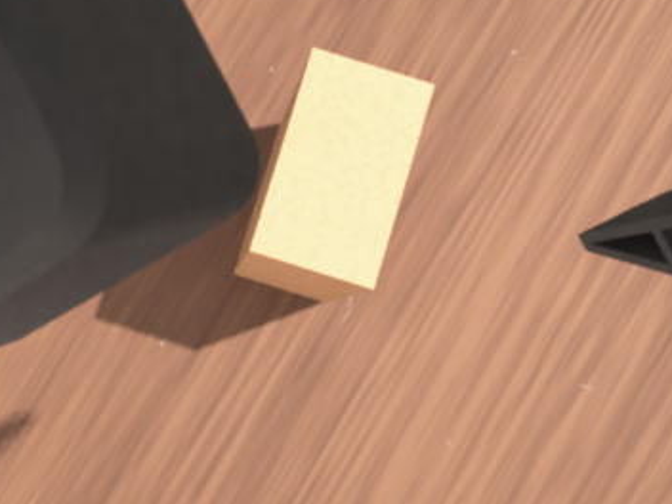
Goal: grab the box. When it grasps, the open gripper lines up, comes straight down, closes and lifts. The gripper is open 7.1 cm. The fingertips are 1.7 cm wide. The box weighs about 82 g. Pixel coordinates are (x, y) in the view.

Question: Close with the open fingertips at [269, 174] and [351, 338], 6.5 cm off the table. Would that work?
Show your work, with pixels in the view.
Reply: Way in: a finger hits the box at [279, 155].
Answer: No
